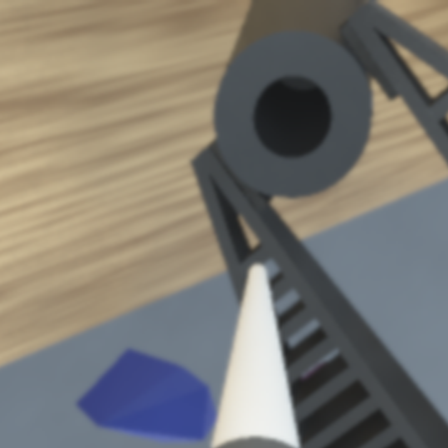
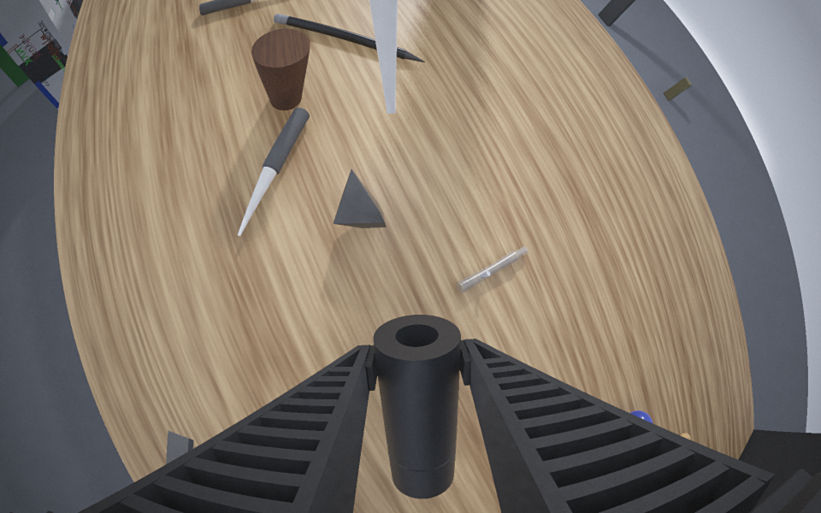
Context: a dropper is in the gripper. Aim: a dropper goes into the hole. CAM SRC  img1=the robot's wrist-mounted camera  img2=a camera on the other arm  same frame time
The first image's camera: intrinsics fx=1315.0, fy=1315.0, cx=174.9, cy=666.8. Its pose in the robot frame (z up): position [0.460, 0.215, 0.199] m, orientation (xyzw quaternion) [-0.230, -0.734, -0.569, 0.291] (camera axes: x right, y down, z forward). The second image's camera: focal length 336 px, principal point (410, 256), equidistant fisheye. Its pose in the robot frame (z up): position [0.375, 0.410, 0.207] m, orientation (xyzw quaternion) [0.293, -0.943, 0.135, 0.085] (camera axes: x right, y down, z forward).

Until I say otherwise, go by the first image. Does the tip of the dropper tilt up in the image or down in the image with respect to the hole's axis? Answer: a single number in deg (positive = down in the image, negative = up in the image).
-5
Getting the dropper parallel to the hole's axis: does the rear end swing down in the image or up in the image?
up
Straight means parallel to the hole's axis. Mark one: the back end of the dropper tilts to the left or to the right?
right
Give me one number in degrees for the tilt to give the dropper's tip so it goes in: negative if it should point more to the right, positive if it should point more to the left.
-4°
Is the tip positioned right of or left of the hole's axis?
left
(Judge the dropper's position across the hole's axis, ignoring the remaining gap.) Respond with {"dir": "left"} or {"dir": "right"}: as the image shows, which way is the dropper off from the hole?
{"dir": "left"}
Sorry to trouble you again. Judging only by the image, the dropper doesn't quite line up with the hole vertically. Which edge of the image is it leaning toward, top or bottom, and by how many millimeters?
Bottom, 3.9 mm
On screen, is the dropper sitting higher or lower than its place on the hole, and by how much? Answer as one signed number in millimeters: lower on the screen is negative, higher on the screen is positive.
-3.9 mm
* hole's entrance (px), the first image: (292, 117)
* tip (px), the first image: (257, 272)
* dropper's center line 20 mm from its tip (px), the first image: (256, 348)
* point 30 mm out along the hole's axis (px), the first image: (282, 170)
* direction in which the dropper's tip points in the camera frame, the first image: [0.05, -0.66, 0.75]
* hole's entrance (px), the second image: (416, 335)
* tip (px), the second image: (391, 113)
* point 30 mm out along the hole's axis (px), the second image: (412, 235)
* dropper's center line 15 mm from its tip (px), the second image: (387, 53)
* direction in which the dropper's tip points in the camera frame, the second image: [0.06, 0.91, 0.42]
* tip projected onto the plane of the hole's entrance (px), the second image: (404, 339)
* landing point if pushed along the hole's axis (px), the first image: (282, 142)
